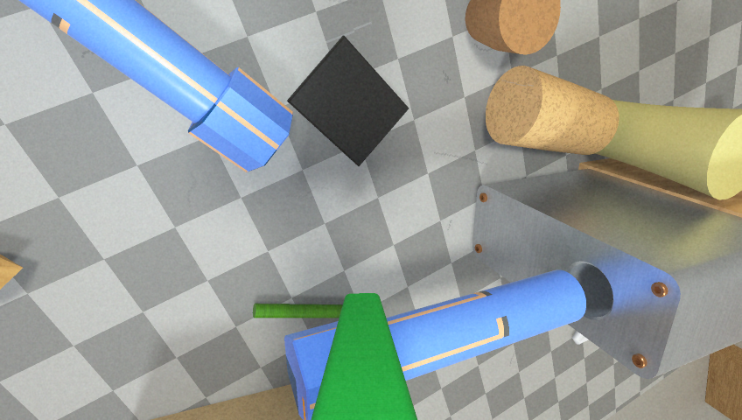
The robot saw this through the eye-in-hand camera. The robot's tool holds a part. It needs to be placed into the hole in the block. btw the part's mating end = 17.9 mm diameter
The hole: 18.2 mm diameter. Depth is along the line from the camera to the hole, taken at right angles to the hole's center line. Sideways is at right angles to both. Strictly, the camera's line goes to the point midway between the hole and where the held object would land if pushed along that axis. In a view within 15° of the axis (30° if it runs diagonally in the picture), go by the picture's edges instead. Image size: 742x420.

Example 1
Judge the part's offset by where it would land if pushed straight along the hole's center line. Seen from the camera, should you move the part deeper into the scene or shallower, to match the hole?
Shallower
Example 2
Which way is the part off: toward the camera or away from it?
Away from the camera, 4.9 mm.
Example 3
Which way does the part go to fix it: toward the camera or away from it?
Toward the camera, 4.9 mm.
